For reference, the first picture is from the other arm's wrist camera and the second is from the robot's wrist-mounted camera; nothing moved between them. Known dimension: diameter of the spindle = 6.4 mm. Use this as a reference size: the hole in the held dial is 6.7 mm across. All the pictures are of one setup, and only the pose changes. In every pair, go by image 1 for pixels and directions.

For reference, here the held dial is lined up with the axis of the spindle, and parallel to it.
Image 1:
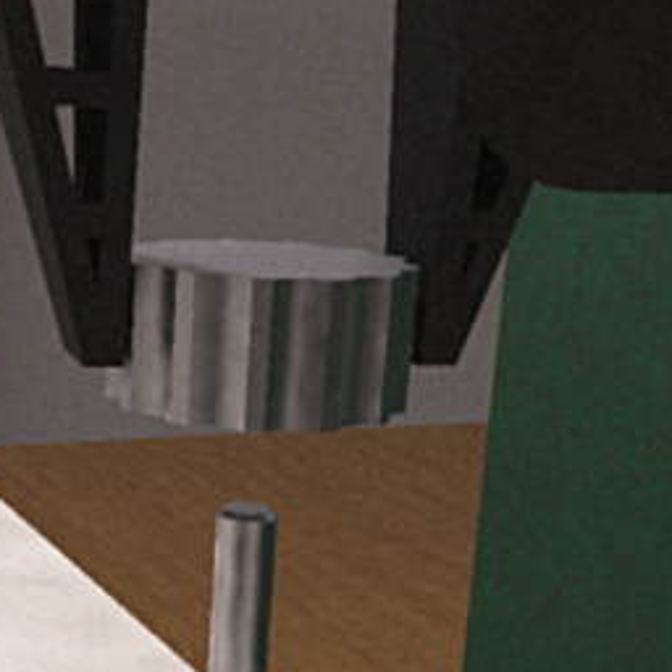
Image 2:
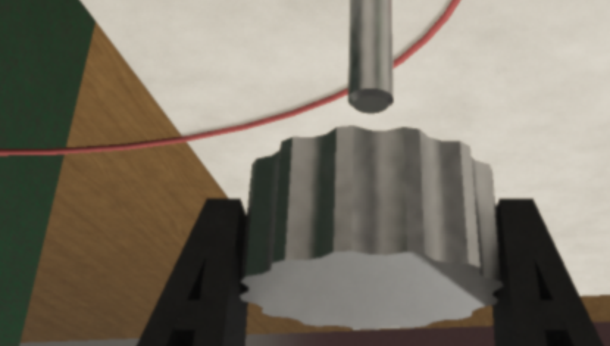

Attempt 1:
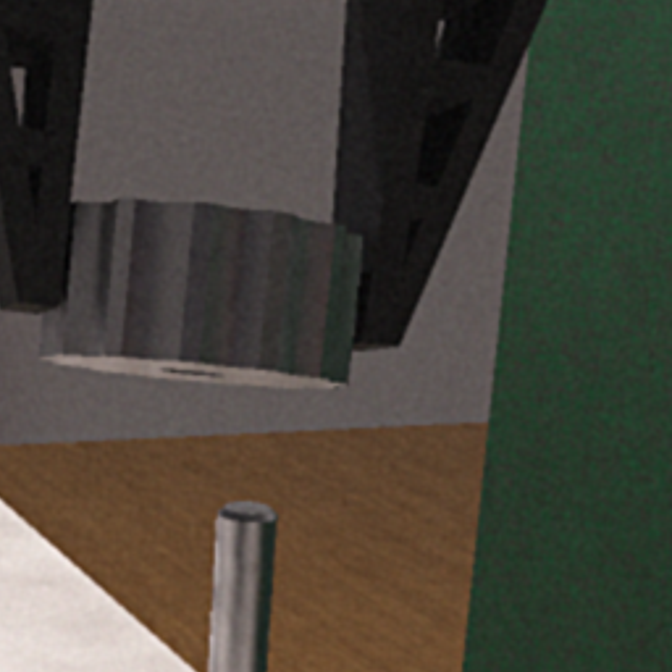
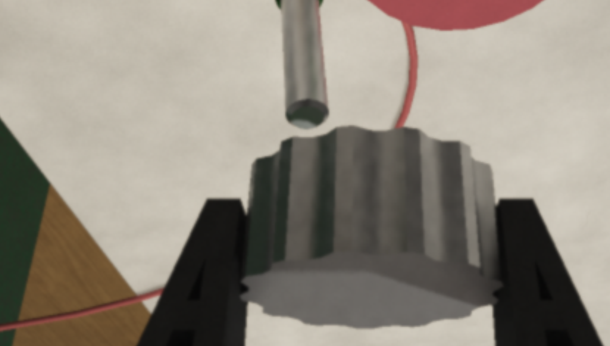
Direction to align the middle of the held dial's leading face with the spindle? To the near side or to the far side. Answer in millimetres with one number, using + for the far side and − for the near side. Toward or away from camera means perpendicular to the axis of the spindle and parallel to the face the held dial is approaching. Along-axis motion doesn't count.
5.0
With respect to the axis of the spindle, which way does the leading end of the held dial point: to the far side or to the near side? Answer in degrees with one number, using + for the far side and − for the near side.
-14
